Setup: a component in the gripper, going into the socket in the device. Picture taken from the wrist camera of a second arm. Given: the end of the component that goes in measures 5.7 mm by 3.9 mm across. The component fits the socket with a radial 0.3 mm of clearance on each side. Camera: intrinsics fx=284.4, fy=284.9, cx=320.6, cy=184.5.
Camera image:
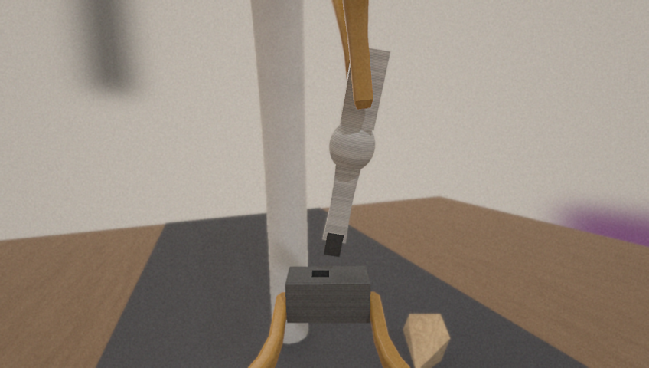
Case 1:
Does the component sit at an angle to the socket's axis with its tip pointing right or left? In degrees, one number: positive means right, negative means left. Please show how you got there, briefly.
Tip at [331, 253]
50 mm back along its center line: [358, 110]
If it were straight, that would be at [330, 108]
The difference has a component of 27.5 px right
At about 3.24 px/mm, that's 27.5 / 3.24 = 8.5 mm
Its tail end leans asin(8.5 / 50) = 10° that way, so its tip points left
Final answer: -10

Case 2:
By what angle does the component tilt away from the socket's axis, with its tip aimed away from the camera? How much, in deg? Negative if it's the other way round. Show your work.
If it were straight, the component would be seen about 63° from end-on
It's seen about 59° from end-on
Its tail end leans 63 - 59 = 4° closer to the camera, so its tip points farther from the camera
Final answer: 4

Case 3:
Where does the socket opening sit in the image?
[320, 273]

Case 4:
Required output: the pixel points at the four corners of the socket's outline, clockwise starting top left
[312, 270], [328, 270], [329, 277], [311, 277]

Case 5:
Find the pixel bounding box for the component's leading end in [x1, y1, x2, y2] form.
[323, 248, 339, 257]

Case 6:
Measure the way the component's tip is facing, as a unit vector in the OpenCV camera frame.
[-0.15, 0.94, 0.31]

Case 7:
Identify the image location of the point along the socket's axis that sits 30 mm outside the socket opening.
[318, 194]

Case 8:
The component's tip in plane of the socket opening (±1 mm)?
No

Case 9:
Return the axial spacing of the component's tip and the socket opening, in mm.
8.1

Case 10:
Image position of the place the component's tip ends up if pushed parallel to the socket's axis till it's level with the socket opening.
[331, 273]

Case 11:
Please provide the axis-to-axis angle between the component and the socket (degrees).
11
